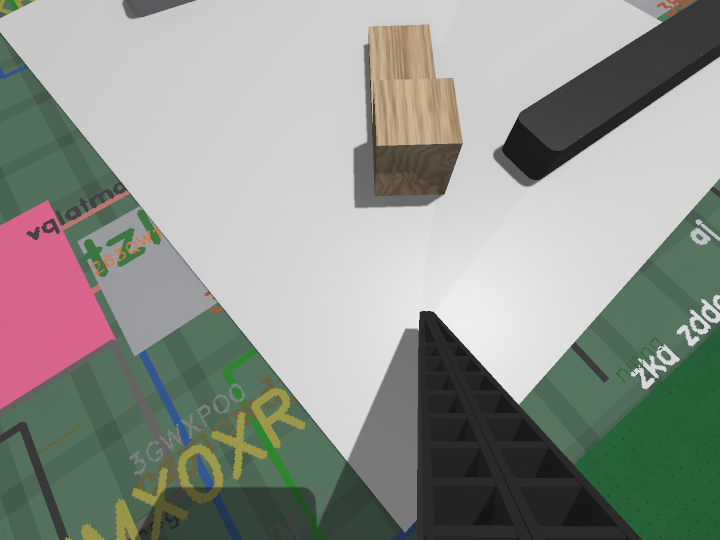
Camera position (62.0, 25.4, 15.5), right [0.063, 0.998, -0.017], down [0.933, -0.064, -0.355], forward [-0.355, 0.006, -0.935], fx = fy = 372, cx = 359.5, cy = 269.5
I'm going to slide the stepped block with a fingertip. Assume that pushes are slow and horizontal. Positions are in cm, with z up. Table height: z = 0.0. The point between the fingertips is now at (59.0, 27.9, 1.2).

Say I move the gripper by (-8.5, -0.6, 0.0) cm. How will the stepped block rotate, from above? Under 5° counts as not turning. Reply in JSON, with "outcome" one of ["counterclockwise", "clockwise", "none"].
{"outcome": "clockwise"}

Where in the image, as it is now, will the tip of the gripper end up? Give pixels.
(389, 147)

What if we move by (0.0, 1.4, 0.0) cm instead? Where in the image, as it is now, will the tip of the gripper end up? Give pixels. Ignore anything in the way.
(462, 323)

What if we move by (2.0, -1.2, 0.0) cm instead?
(401, 381)

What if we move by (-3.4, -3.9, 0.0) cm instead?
(322, 252)
